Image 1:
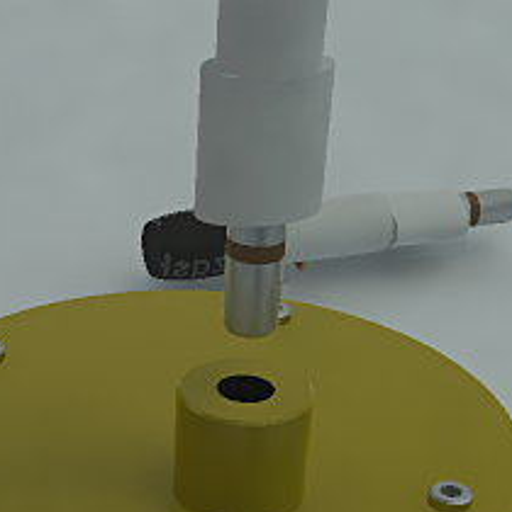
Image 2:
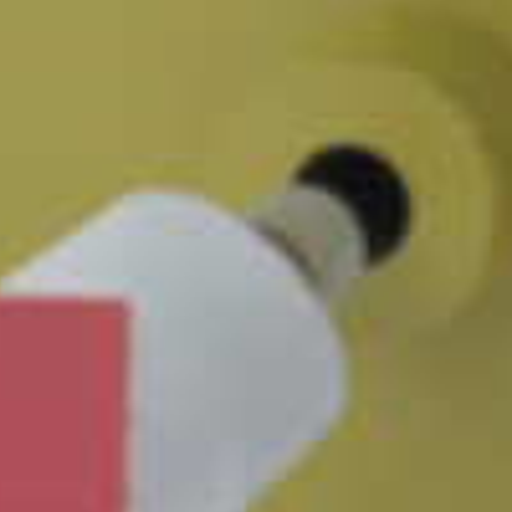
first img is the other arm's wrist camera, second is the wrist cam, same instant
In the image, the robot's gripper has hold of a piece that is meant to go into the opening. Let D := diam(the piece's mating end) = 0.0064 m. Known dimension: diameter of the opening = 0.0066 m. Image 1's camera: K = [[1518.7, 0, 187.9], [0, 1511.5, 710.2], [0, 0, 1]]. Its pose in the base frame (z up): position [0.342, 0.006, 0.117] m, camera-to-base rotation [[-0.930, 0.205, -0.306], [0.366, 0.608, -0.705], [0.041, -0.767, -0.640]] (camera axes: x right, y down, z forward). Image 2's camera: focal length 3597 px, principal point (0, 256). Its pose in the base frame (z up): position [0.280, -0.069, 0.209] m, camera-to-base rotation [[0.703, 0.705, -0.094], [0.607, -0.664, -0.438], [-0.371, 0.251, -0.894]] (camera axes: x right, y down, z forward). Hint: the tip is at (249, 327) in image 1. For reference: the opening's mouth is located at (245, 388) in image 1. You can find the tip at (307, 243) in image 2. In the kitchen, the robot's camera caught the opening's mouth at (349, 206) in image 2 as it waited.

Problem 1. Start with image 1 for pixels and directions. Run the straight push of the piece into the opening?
Yes. It's lined up and straight, so push it straight in.
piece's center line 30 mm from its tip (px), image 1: (269, 50)
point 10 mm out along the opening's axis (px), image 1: (251, 308)
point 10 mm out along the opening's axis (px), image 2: (292, 254)
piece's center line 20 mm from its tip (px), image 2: (178, 351)
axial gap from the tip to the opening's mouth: 8 mm
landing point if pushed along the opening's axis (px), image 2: (350, 206)
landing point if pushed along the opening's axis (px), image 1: (245, 388)
